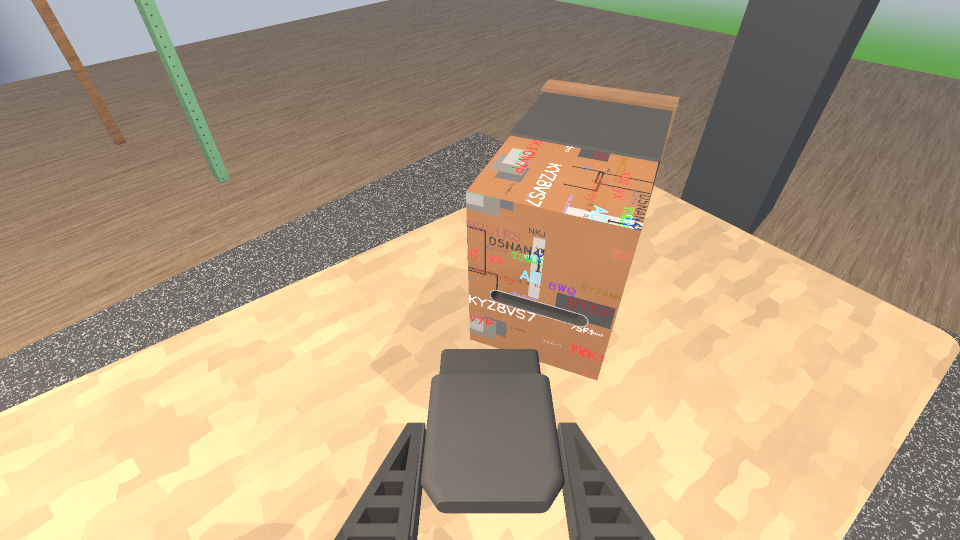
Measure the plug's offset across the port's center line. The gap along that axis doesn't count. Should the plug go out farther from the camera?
No
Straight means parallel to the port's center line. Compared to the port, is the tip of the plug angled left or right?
Left.
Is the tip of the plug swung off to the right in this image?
No.
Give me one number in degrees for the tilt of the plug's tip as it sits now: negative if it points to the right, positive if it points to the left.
+21°
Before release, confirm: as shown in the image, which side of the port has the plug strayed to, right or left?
Left
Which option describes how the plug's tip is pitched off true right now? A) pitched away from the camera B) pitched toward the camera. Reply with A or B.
A
